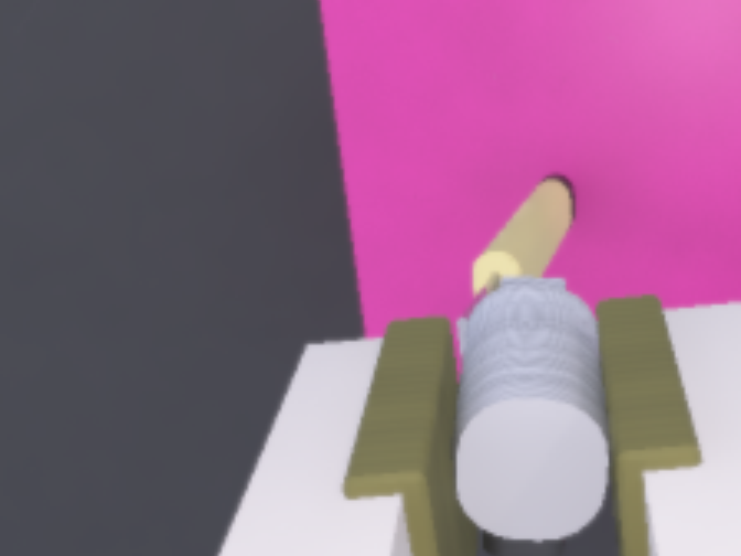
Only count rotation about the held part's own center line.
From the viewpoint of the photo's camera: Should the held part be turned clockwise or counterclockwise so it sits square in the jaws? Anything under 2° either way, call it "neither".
counterclockwise
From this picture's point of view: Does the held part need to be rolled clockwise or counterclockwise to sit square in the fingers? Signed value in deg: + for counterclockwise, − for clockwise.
9
